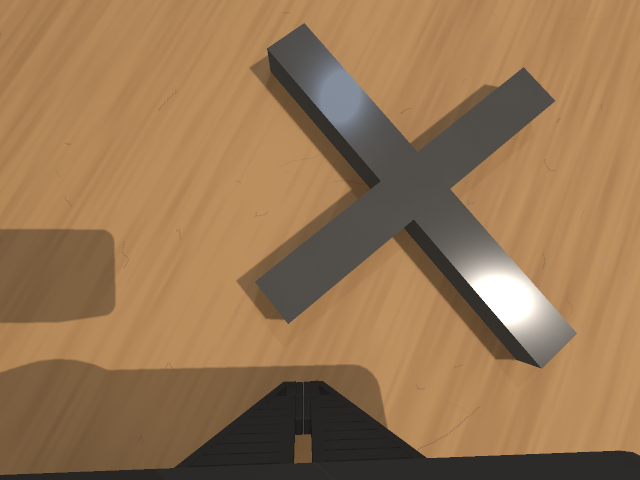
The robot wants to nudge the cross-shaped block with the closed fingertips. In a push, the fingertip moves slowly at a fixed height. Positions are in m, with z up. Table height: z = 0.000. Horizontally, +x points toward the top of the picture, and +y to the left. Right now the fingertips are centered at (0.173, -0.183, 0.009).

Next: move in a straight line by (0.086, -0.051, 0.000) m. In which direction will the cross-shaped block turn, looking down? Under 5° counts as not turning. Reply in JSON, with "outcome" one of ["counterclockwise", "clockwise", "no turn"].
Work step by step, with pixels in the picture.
The push goes from (303, 388) to (425, 170).
In the picture, it goes mostly up.
The center of mass is at (409, 190).
The push's line passes through the center of mass.
Pushing up, through the center of mass, slides it with almost no turn.
Answer: {"outcome": "no turn"}

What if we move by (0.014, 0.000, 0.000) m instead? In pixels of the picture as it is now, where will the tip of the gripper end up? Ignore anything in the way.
(303, 349)
